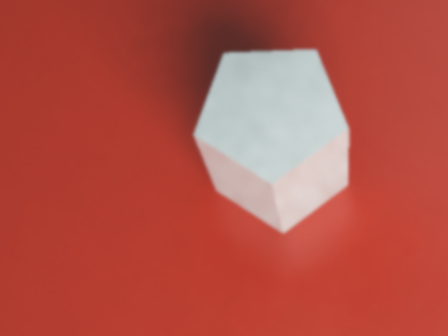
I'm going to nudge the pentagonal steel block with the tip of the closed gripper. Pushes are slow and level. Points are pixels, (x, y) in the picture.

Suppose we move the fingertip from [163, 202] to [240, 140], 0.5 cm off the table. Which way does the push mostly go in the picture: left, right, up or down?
right

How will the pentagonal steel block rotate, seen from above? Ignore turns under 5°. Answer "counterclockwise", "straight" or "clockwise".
clockwise
